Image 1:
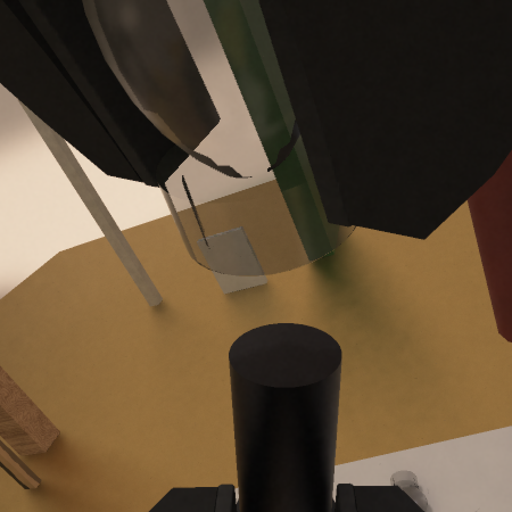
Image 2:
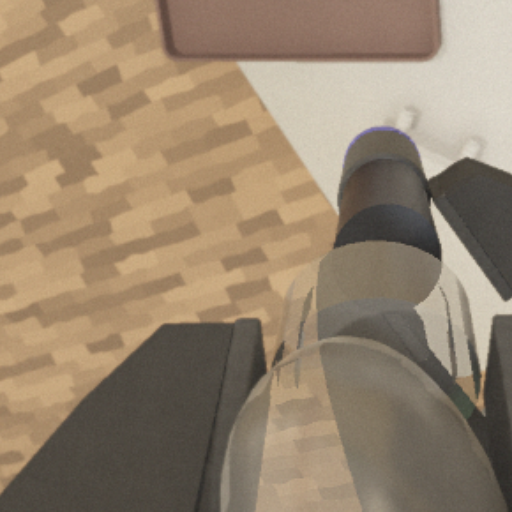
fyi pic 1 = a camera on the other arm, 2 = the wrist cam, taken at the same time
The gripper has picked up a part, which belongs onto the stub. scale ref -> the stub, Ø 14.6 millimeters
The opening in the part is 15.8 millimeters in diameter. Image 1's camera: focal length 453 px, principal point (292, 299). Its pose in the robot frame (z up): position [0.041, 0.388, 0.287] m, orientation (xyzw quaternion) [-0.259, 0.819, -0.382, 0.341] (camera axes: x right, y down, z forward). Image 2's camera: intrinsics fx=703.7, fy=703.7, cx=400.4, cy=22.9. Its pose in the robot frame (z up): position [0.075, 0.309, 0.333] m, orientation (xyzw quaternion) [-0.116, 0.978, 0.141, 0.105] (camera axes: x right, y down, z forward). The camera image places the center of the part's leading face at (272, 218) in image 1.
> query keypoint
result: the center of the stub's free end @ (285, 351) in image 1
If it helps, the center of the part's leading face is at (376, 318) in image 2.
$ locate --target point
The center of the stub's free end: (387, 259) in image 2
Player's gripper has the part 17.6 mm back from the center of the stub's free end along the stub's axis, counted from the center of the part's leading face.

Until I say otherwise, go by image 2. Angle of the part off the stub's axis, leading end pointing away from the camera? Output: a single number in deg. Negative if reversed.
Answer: -19
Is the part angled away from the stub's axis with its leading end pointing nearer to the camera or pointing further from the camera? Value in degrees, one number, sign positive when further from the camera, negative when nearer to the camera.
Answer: -19
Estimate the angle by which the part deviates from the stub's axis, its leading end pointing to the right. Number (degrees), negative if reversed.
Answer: 1
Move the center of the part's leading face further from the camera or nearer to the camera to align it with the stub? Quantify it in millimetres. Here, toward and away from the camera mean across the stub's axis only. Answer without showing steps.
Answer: 0.3 mm nearer
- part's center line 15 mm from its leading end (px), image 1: (236, 80)
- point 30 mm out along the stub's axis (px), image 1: (284, 99)
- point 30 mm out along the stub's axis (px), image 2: (393, 373)
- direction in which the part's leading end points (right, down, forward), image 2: [-0.03, -0.33, 0.94]
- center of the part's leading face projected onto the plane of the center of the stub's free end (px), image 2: (375, 262)
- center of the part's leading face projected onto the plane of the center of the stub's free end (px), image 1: (274, 349)
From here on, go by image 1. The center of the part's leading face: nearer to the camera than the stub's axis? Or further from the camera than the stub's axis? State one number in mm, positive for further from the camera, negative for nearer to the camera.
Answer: 0.6
